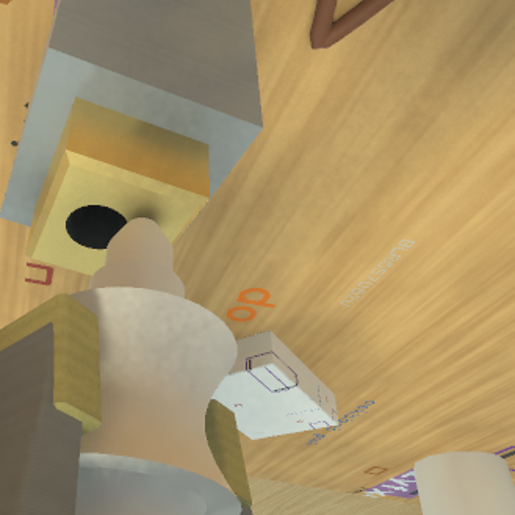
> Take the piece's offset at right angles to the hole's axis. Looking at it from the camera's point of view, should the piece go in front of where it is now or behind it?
behind
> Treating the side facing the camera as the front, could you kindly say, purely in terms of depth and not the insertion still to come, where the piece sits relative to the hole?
In front of it
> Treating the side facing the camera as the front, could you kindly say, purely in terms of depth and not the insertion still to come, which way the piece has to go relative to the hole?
Toward the back
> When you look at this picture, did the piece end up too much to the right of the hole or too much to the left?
right
